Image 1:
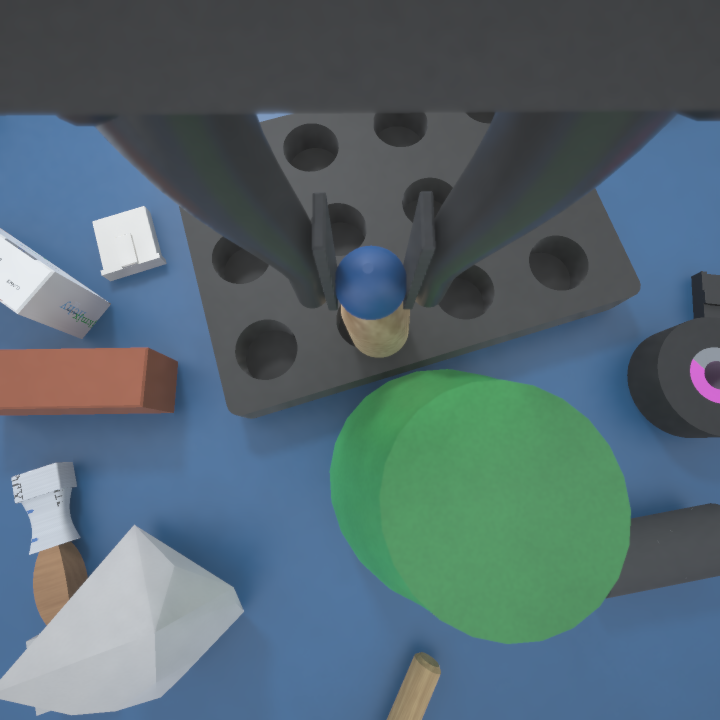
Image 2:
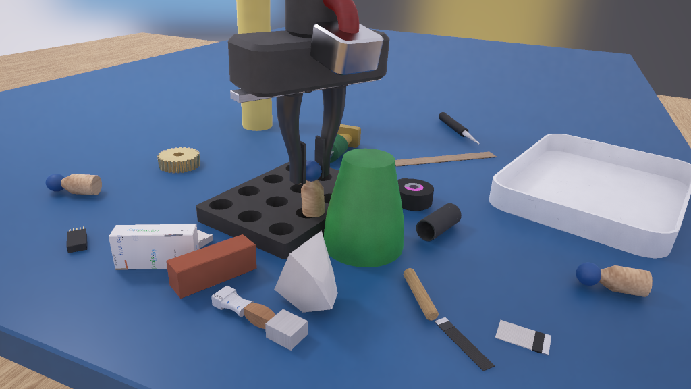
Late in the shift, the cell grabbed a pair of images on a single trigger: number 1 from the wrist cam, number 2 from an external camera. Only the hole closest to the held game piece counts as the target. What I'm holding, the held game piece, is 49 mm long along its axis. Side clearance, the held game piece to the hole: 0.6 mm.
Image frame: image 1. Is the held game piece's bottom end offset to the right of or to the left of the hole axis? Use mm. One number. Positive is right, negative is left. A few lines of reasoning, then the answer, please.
Leading end at (379, 329), hole at (366, 319)
Gap along the axis ≈ 1.0 mm
Pushed straight in, it lands at (379, 330)
Its miss has a component of 13.2 px right
Scale that way ≈ 2.96 px/mm
Offset = 13.2 / 2.96 = 4.5 mm
Final answer: 4.5

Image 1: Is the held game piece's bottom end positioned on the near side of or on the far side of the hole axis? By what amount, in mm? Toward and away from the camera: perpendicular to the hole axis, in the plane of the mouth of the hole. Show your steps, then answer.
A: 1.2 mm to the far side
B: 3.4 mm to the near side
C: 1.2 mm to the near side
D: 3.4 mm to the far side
Image 1: leading end at (379, 329), hole at (366, 319)
Image 2: leading end at (313, 212), hole at (307, 212)
Let g be the gap along the axis, d the offset away from image 1's camera, and s the offset to the right in image 1
s ≈ 4.5 mm
In image 1 it looks -3.2 mm out along the axis: 0.3 g + 0.95 d - 0.05 s = -3.2
In image 2 it looks 0.5 mm out along the axis: 0.88 g + 0.41 d + 0.24 s = 0.5
Solving: g = 0.9 mm, d = -3.4 mm
Final answer: B

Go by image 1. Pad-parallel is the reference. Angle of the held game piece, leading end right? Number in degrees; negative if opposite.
5

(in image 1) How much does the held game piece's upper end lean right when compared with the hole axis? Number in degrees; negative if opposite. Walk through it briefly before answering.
Leading end at (379, 329)
30 mm back along its center line: (373, 298)
If it were straight, that would be at (383, 297)
The difference has a component of 9.9 px left
At about 3.8 px/mm, that's 9.9 / 3.8 = 2.6 mm
Its upper end leans asin(2.6 / 30) = 5° that way, so its leading end points right
Final answer: -5
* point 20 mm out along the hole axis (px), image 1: (367, 298)
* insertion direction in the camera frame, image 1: [0.00, 0.21, 0.98]
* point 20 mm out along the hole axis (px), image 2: (307, 192)
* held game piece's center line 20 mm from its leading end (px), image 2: (312, 192)
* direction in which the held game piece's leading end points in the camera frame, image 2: [0.02, 0.86, 0.50]
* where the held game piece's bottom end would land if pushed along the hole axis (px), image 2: (313, 213)

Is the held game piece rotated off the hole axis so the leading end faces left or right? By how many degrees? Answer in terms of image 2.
4° right

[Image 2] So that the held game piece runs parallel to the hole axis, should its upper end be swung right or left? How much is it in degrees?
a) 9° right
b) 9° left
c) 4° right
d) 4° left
c
